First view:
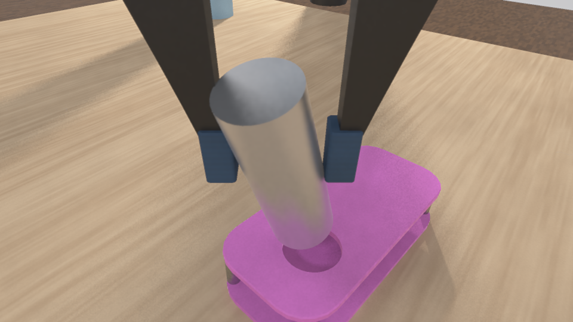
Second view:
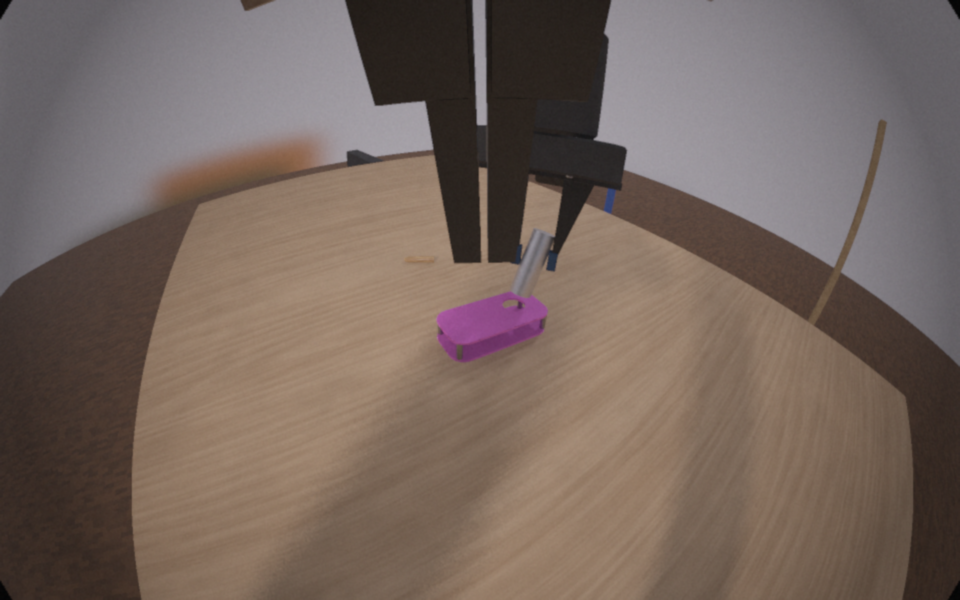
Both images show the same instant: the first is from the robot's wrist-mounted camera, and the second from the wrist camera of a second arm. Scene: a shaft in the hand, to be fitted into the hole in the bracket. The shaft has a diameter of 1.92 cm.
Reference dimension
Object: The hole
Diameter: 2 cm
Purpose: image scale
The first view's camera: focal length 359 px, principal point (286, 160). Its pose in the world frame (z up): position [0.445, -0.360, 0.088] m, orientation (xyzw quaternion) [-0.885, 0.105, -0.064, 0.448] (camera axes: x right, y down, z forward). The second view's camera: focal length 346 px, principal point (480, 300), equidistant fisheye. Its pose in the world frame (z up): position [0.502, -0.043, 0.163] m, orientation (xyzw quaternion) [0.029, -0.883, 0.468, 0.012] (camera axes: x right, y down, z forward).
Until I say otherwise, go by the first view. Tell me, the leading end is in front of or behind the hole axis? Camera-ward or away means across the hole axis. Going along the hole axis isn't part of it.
in front

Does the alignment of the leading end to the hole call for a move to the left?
no

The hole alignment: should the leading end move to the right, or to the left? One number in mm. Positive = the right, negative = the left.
+3.9

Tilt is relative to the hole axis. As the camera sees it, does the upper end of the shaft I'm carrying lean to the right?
No

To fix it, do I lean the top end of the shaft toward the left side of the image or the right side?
Right side

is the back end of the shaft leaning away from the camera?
no

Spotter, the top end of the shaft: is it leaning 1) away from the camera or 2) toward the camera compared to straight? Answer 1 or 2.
2

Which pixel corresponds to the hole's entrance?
(312, 247)

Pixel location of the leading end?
(302, 220)

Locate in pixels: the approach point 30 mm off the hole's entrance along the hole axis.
(318, 176)

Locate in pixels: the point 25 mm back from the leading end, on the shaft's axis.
(286, 174)

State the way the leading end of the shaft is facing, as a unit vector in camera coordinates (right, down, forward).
[0.20, 0.60, 0.78]

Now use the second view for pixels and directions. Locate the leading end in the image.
(520, 292)

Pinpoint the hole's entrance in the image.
(514, 304)

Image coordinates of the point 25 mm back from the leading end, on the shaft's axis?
(531, 265)

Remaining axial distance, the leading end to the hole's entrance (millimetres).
12.8 mm

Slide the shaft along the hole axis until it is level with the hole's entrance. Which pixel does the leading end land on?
(518, 305)

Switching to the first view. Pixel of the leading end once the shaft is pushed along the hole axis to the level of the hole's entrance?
(300, 247)
